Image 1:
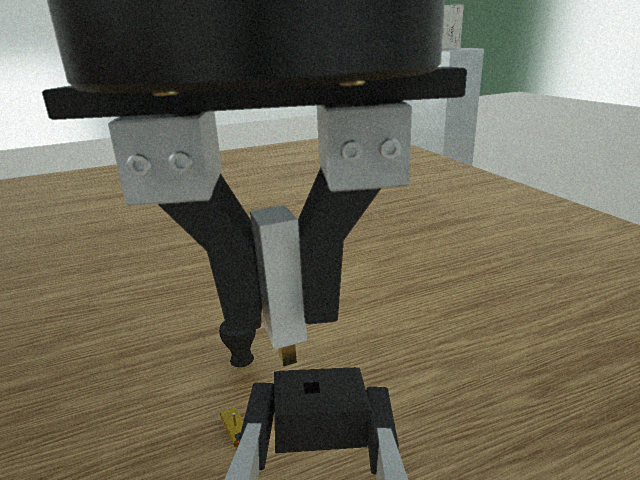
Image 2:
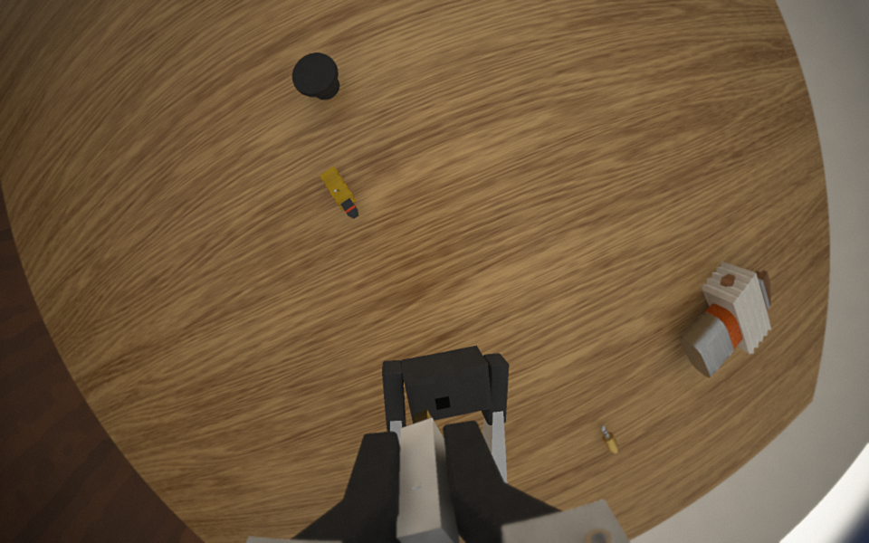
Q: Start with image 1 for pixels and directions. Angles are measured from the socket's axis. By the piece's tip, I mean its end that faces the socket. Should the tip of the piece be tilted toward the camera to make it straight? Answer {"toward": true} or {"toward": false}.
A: {"toward": true}

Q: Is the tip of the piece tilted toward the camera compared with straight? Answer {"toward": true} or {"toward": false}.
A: {"toward": false}

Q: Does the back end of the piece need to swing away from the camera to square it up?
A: Yes

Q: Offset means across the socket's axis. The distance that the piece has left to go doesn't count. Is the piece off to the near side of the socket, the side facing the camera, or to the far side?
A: far

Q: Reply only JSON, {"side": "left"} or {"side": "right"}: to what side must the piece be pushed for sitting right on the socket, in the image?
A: {"side": "right"}

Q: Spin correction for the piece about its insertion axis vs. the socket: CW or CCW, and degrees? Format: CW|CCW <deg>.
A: CW 14

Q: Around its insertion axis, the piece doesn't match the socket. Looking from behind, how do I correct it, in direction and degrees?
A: Clockwise by 14°

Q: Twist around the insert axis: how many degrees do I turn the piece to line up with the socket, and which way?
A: 14°, clockwise

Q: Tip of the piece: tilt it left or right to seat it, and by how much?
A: Left by 5°

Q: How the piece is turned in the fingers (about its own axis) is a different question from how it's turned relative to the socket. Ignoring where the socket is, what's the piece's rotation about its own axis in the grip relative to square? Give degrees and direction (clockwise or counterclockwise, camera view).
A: 15° counterclockwise

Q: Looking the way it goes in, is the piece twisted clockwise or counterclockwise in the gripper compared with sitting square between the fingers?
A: It's twisted counterclockwise in the gripper.

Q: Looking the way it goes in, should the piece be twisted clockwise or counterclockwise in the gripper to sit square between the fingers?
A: It should be twisted clockwise in the gripper.
